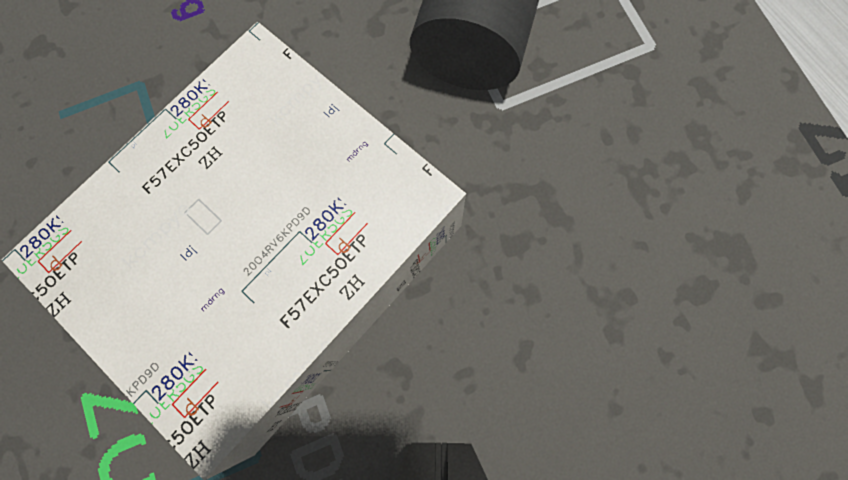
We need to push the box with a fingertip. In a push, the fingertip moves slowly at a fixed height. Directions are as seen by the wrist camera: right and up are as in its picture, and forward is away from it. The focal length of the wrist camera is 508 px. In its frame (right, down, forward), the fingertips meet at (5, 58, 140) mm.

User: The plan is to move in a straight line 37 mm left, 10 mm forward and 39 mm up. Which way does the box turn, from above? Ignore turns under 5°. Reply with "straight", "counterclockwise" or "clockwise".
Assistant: straight
